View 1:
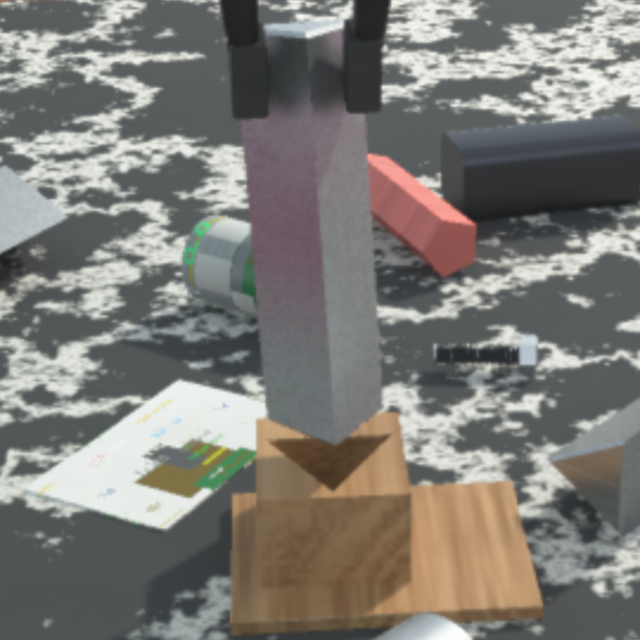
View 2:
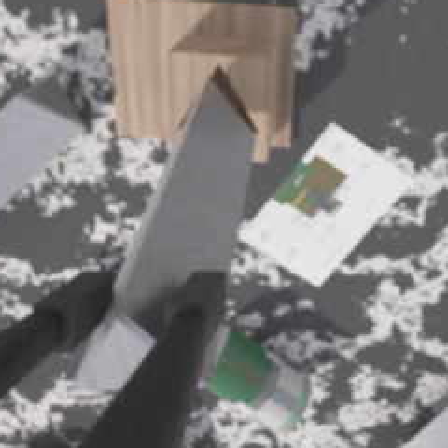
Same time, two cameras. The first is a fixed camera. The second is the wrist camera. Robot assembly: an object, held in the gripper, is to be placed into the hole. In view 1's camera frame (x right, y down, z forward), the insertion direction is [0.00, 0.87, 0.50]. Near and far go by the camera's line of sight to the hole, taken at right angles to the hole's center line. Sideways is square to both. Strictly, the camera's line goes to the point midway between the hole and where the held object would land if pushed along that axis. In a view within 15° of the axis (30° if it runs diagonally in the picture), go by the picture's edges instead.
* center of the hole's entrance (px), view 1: (330, 454)
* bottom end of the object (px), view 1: (329, 427)
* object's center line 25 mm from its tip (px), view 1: (322, 343)
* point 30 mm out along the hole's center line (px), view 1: (326, 361)
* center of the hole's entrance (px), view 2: (218, 109)
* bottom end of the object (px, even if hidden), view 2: (214, 116)
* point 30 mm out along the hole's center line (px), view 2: (202, 137)
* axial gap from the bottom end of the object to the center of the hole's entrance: 8.9 mm
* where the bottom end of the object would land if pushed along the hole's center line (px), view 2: (218, 109)
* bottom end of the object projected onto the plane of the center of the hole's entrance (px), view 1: (330, 454)
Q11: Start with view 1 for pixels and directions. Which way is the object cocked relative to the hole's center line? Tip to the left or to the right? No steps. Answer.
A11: right
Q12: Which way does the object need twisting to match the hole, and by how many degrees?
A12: Clockwise, 4°
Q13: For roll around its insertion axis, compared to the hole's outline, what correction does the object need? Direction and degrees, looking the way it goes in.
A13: Clockwise 4°
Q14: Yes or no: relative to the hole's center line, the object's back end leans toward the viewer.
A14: no
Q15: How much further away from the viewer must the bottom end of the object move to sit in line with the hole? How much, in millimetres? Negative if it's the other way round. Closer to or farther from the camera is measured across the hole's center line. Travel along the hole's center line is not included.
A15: 0.0
